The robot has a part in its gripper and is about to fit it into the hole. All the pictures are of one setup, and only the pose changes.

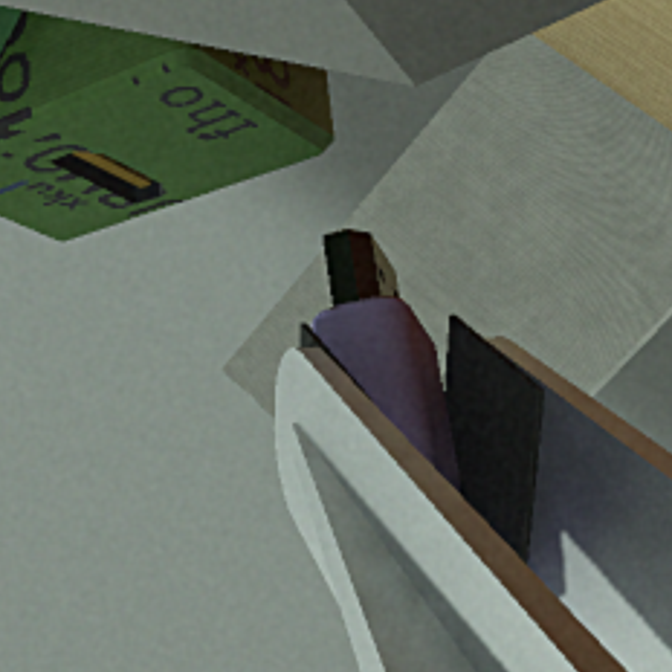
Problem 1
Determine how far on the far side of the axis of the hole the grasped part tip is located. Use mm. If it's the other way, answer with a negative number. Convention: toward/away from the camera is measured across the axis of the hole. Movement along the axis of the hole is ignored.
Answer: 25.2

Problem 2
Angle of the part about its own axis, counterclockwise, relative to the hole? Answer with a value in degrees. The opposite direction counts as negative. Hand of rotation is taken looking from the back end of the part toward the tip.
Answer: -12.3

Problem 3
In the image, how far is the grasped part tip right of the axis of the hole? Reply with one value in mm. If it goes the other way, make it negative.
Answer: 23.6

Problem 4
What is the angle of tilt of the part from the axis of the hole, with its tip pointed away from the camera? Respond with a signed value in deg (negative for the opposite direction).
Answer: 7.3

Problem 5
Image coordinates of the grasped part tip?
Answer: (362,255)

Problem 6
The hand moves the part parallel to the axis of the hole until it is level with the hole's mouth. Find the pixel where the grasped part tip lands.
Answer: (360,244)

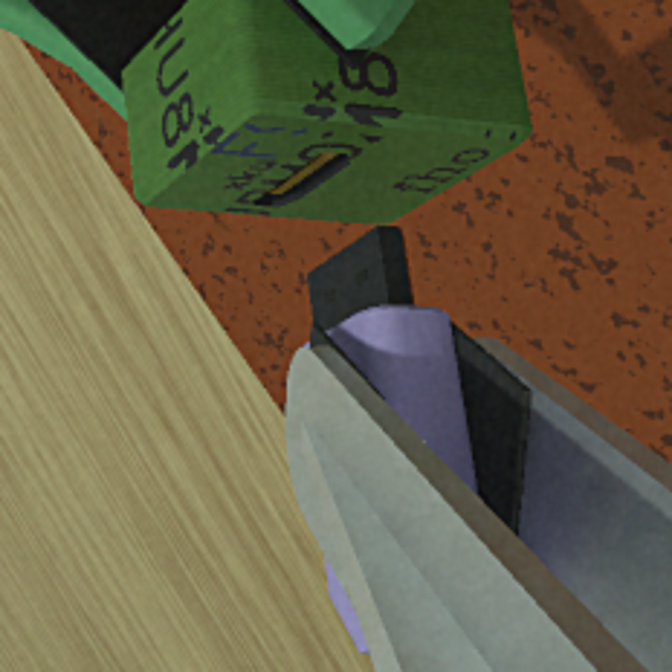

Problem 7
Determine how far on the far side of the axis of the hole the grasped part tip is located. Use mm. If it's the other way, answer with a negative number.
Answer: 5.0

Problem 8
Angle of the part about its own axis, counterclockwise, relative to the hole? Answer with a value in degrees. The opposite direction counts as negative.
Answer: 2.1

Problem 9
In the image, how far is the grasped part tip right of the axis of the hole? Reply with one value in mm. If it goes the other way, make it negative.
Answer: 4.5

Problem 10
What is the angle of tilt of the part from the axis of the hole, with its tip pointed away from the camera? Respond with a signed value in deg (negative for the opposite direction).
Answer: 1.3

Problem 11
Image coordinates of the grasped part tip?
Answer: (359,250)

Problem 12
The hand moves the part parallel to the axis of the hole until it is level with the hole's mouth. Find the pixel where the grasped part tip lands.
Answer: (350,190)

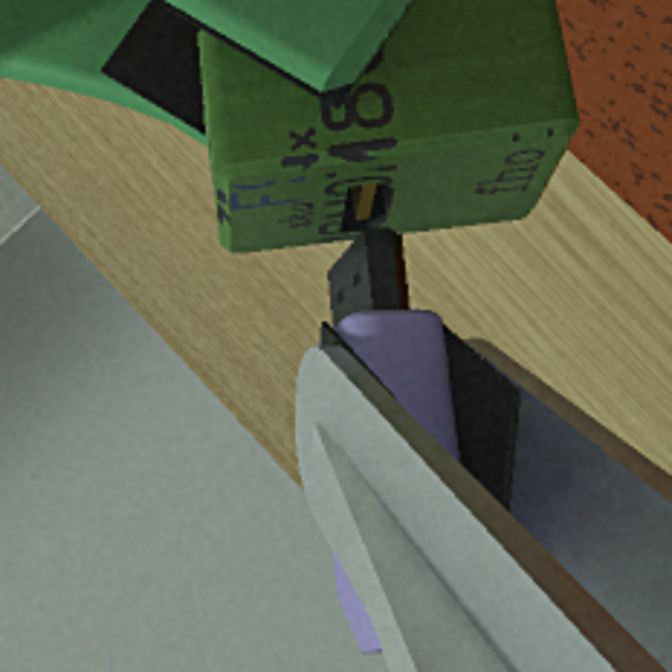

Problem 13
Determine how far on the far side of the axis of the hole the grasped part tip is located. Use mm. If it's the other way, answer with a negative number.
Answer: 4.9

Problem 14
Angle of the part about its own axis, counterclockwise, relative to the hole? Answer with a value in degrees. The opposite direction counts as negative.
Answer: -12.0

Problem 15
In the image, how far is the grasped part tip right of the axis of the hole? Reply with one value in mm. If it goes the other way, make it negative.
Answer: -0.7

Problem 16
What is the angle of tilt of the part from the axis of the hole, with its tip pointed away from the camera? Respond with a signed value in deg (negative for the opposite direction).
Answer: 0.0

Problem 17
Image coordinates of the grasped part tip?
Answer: (365,248)

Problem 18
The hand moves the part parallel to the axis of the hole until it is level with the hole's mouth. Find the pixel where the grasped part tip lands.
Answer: (362,224)
